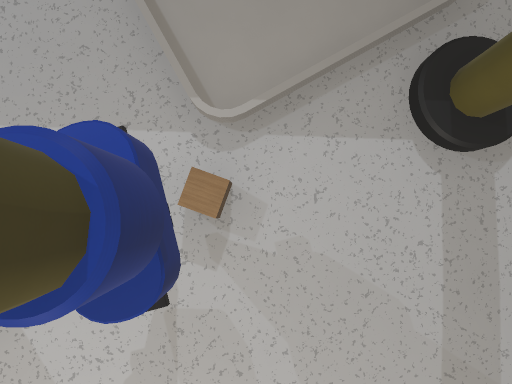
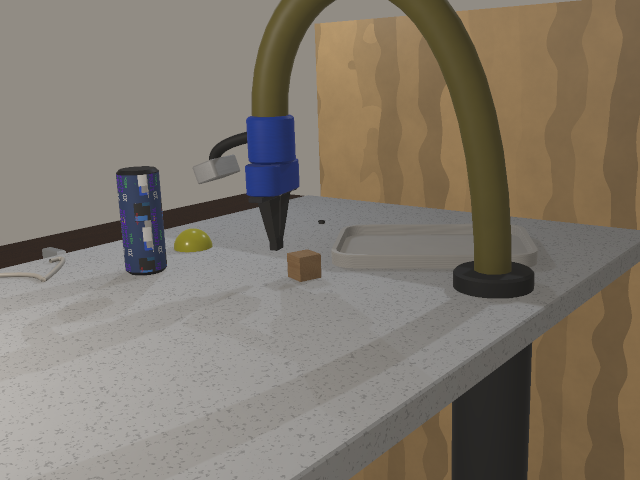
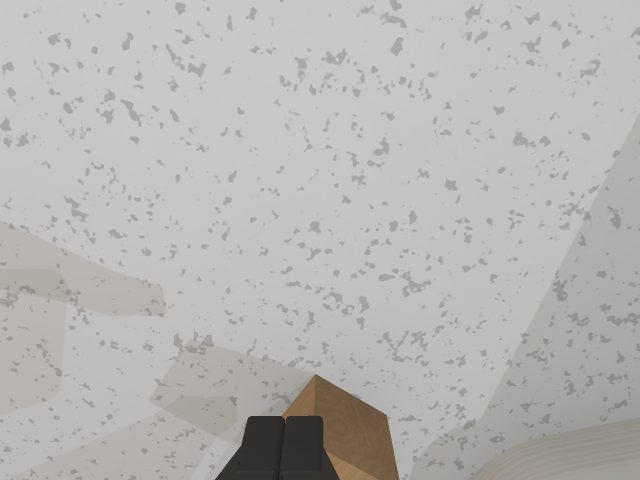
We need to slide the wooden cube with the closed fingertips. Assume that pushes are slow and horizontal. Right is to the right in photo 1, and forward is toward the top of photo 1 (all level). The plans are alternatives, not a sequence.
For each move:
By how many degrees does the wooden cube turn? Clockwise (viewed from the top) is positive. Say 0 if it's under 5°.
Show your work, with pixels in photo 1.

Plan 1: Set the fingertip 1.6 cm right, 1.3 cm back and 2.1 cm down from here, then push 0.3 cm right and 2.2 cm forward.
Center of mass: (206, 193)
Path: (190, 233) to (195, 204)
Looking along the push, its line passes 0.7 cm left of the center of mass.
Pushing on the left turns it clockwise.
Answer: 30

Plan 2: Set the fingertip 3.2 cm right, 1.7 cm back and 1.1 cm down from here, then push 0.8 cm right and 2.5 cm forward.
Center of mass: (206, 193)
Path: (210, 239) to (221, 206)
Looking along the push, its line passes 1.5 cm right of the center of mass.
Pushing on the right turns it counterclockwise.
Answer: -40
